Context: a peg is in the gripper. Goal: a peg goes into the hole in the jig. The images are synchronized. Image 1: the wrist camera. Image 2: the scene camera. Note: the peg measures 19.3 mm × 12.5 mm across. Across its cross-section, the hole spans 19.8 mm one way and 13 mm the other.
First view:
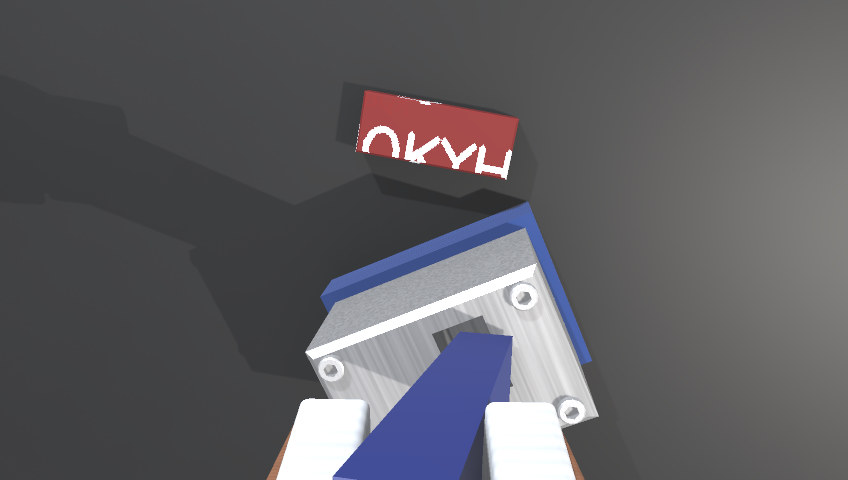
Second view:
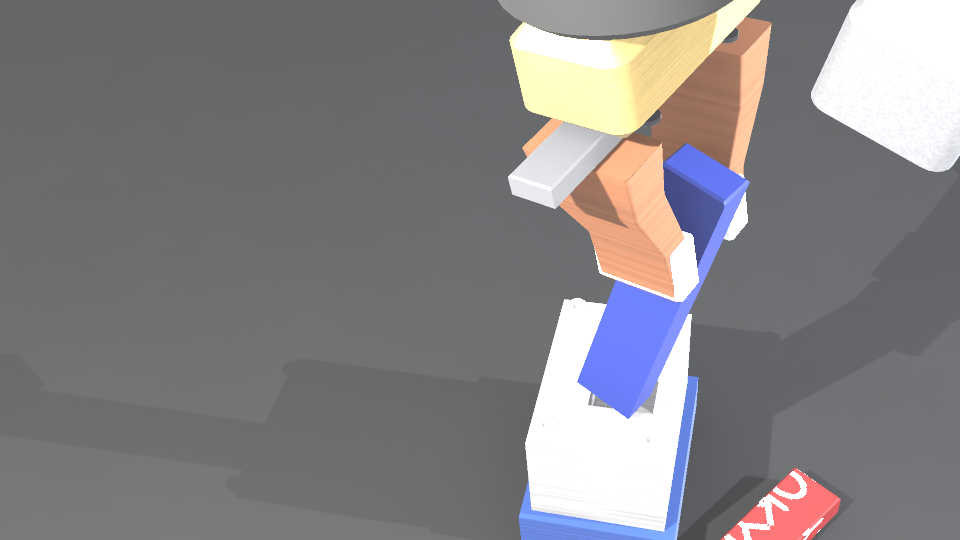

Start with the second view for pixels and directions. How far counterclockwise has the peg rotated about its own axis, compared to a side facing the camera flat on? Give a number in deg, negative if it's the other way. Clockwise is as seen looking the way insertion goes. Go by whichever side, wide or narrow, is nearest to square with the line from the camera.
-16
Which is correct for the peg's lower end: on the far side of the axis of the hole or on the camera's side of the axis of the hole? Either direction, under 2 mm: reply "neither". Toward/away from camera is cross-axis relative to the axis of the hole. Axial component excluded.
neither
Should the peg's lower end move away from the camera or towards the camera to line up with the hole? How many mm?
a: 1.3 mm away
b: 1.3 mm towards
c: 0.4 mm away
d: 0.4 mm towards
a
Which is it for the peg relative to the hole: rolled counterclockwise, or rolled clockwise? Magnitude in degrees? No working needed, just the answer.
24 degrees clockwise
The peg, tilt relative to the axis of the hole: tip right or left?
left
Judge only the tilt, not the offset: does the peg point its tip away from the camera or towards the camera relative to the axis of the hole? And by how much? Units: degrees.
1 degree away
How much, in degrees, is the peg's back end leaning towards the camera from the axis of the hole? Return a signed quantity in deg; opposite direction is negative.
1
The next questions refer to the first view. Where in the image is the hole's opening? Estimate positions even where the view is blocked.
(472, 360)
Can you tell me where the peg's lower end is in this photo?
(484, 373)
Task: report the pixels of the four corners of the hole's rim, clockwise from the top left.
(431, 334), (482, 315), (513, 386), (463, 403)
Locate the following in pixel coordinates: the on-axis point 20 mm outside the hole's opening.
(472, 401)
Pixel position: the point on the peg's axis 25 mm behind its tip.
(470, 402)
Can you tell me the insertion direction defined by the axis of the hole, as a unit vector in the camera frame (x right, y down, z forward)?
[0.08, -0.26, 0.96]
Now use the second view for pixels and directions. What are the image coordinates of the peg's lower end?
(613, 390)
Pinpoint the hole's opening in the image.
(623, 393)
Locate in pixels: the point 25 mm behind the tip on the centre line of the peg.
(635, 338)
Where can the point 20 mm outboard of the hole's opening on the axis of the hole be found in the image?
(623, 349)
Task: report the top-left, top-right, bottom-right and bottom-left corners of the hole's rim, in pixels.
(595, 372), (658, 381), (652, 414), (587, 405)
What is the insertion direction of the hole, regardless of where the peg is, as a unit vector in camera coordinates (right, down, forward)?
[0.09, 0.71, 0.69]
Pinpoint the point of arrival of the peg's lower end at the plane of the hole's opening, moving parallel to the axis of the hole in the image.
(613, 396)
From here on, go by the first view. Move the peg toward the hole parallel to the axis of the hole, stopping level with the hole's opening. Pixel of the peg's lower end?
(484, 368)
